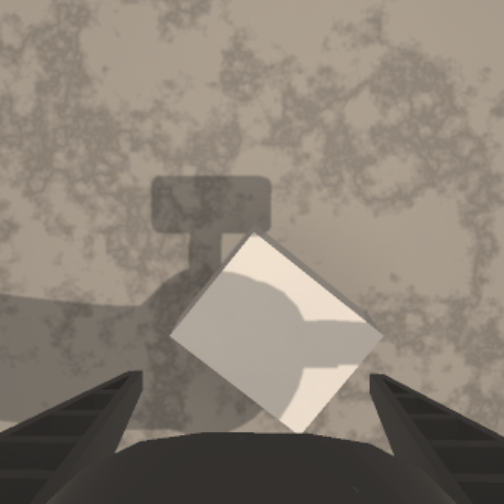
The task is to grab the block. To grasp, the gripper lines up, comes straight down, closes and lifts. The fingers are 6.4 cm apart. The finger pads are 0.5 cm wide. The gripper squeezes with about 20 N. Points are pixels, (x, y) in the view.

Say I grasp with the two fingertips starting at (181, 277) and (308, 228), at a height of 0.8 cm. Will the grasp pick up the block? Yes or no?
No
